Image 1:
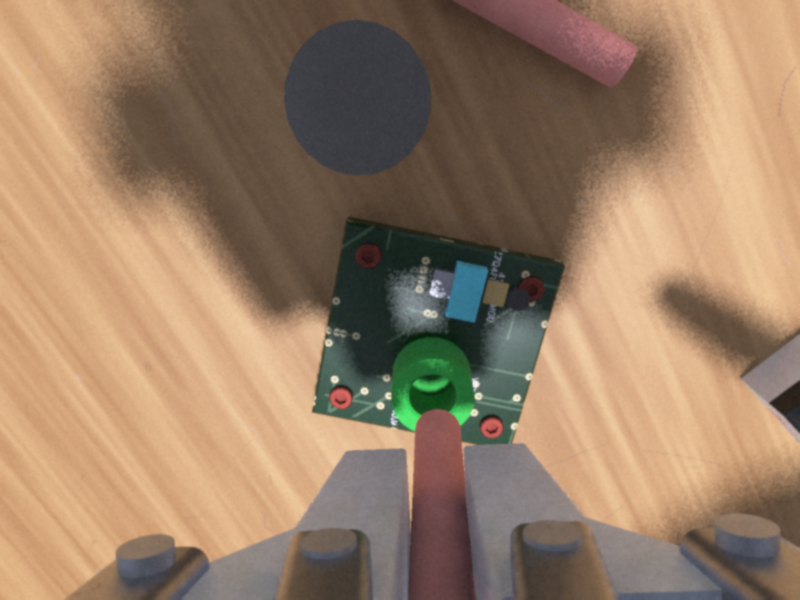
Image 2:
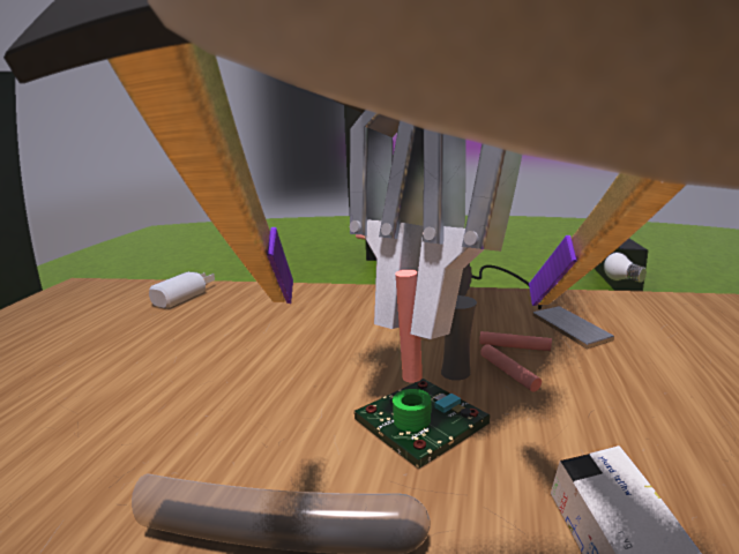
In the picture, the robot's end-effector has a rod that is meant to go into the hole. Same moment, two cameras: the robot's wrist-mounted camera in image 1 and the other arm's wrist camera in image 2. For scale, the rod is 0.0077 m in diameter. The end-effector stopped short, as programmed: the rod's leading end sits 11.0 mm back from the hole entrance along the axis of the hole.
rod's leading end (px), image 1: [437, 429]
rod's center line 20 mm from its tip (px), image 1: [439, 506]
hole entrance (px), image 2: [412, 399]
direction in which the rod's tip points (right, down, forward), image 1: [0.05, -0.35, 0.94]
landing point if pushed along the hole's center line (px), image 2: [412, 400]
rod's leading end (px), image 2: [412, 377]
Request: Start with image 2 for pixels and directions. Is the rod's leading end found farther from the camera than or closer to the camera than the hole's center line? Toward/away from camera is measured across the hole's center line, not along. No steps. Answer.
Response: closer
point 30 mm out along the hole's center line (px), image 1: [438, 495]
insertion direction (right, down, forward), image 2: [0.05, 0.95, 0.32]
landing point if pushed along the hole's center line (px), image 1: [435, 399]
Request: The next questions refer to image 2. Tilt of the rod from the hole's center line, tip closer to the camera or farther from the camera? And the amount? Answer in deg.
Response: 1 degree farther
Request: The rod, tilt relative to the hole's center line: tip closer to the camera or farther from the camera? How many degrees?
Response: 1 degree farther
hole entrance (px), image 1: [432, 397]
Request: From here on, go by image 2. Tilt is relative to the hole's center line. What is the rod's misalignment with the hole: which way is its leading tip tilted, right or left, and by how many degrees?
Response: Right, 2 degrees
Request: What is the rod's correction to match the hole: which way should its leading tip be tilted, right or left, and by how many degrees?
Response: Left, 2 degrees
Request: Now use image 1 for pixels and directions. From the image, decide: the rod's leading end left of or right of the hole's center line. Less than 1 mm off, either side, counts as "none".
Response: none
